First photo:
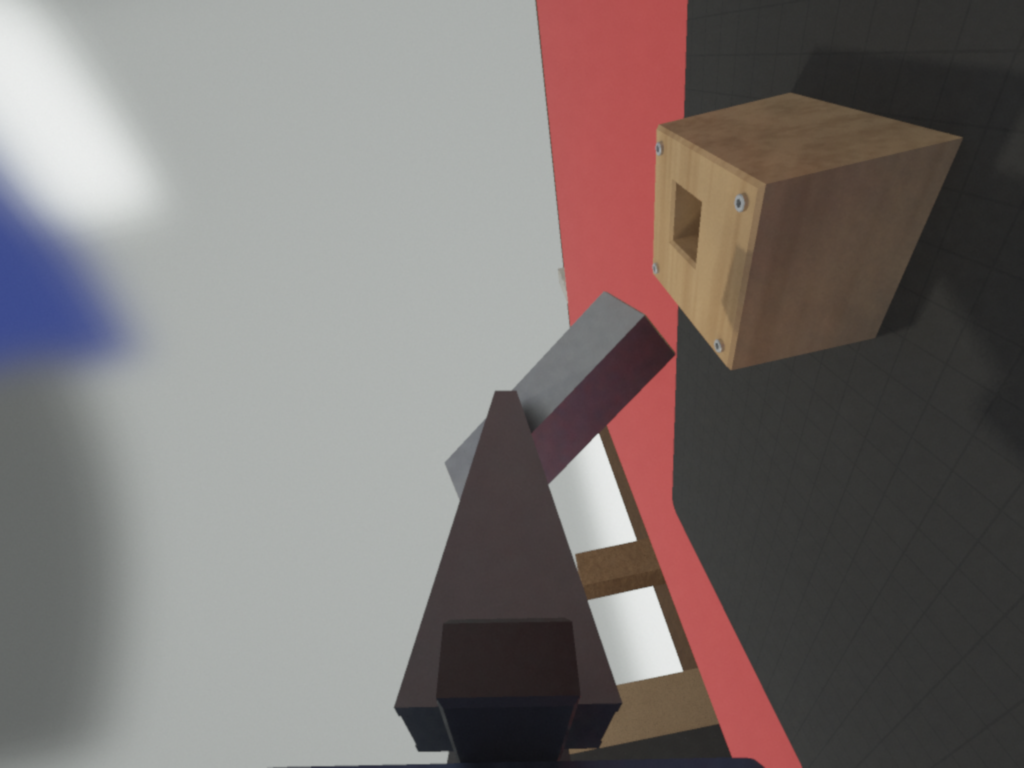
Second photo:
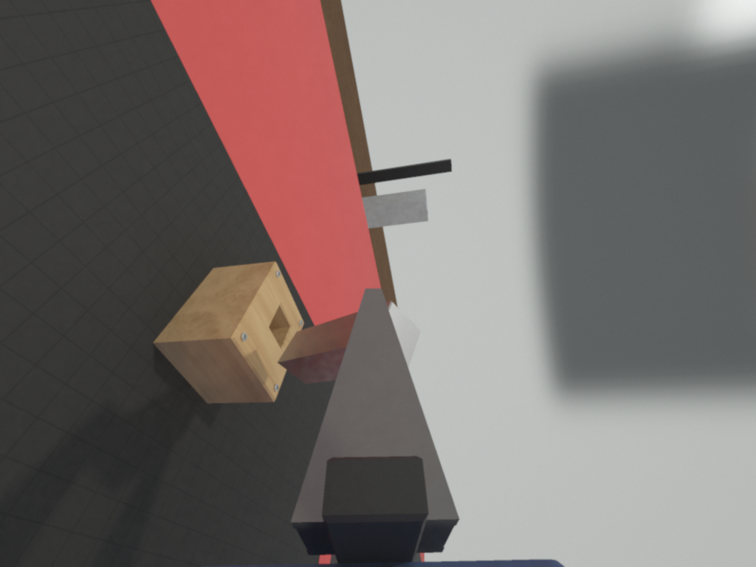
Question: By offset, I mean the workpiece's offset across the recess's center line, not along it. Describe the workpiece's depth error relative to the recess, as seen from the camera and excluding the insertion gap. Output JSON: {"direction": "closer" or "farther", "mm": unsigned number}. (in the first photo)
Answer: {"direction": "closer", "mm": 22.4}
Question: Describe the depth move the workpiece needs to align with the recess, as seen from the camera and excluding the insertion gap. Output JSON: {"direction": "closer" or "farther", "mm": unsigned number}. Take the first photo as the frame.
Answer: {"direction": "farther", "mm": 22.4}
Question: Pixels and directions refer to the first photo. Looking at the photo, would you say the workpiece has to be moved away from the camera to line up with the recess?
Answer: Yes
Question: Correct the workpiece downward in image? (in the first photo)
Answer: No
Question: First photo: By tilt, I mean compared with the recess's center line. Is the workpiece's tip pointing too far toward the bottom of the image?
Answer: No
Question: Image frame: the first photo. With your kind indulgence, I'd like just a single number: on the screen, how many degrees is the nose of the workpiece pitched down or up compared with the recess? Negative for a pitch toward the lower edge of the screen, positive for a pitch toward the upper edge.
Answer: +35°
